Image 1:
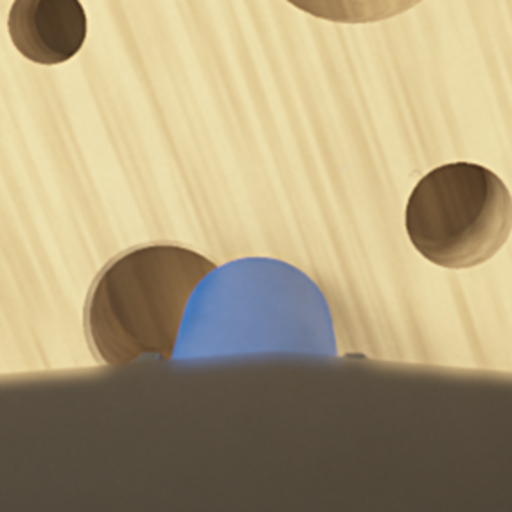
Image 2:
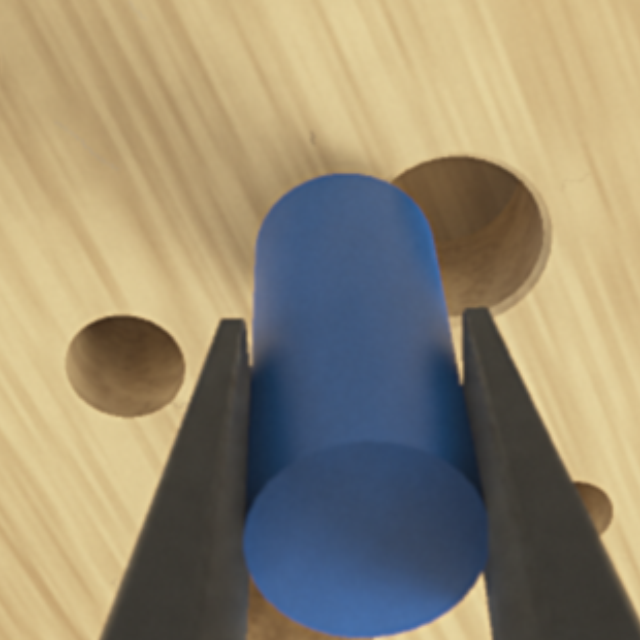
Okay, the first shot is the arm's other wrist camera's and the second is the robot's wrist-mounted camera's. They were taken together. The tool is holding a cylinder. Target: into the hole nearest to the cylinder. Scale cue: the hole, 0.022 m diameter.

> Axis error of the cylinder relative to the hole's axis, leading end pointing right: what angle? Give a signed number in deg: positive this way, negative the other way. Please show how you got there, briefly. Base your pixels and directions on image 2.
Leading end at [344, 254]
50 mm back along its center line: [364, 509]
If it were straight, that would be at [358, 509]
The difference has a component of 6.1 px right
At about 11.16 px/mm, that's 6.1 / 11.16 = 0.5 mm
Its tail end leans asin(0.5 / 50) = 1° that way, so its leading end points left
So: -1
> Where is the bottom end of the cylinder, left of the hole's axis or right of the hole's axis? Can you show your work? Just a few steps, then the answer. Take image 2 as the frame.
Leading end at [344, 254], hole at [454, 242]
Gap along the axis ≈ 3.0 mm
Pushed straight in, it lands at [343, 243]
Its miss has a component of 109.6 px left
Scale that way ≈ 8.26 px/mm
Offset = 109.6 / 8.26 = 13.3 mm
So: Left
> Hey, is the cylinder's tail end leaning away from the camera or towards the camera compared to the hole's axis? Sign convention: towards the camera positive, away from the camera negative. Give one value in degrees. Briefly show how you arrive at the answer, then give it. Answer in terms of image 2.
If it were straight, the cylinder would be seen about 27° from end-on
It's seen about 27° from end-on
Its tail end leans 27 - 27 = 0°
So: 0
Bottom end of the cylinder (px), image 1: [257, 330]
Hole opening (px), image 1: [164, 320]
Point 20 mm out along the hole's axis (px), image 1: [153, 360]
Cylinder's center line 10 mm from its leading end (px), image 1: [256, 349]
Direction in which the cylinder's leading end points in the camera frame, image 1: [0.03, -0.24, 0.97]
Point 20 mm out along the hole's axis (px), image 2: [470, 324]
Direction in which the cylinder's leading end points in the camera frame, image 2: [-0.01, -0.46, 0.89]
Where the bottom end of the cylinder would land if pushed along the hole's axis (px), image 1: [257, 324]
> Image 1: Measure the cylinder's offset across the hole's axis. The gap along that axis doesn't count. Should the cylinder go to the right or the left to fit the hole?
It should go to the left.
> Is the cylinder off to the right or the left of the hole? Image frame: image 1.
It's off to the right.
